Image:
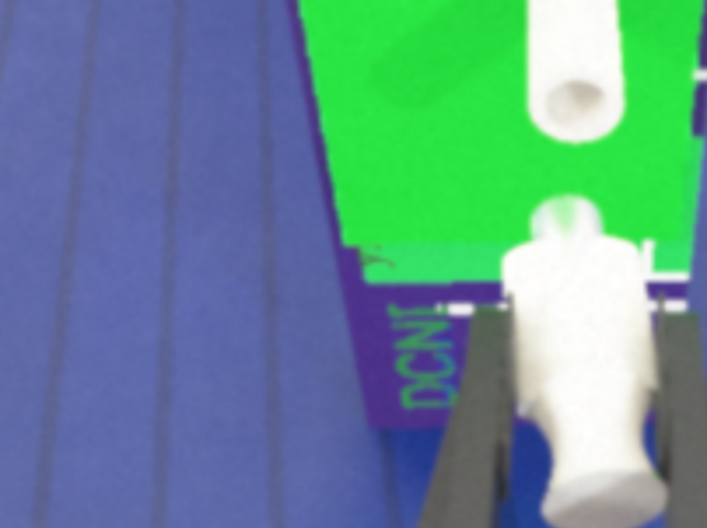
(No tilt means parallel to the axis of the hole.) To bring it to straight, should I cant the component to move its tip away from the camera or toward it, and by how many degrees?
Tip away from the camera, 2°
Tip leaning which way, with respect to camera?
Toward the camera.
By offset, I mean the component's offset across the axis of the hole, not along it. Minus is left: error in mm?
-2.1 mm
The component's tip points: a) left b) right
a
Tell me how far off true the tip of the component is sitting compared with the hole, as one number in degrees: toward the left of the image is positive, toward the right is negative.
4°
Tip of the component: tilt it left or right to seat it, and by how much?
Right by 4°
